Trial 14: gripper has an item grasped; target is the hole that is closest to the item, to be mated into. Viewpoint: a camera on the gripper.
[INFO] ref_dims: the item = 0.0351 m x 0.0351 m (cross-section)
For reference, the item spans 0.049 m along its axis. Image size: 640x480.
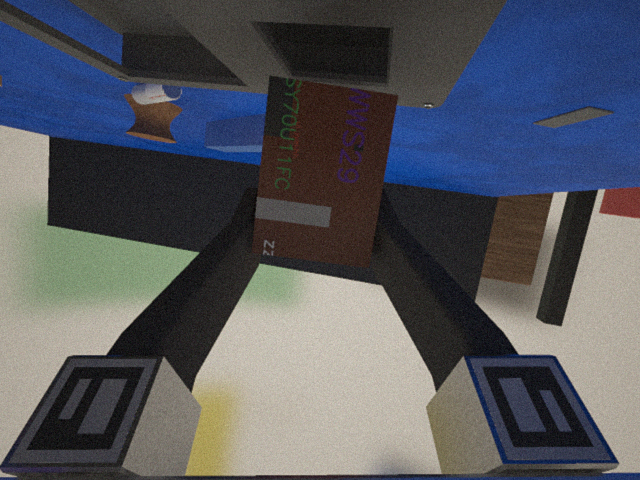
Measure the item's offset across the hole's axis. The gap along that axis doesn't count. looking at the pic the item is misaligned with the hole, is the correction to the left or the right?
to the left
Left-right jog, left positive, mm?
2 mm
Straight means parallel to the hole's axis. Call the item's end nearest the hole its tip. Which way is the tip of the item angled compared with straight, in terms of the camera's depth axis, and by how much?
Toward the camera, 2°
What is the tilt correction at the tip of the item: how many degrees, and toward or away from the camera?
2° away from the camera
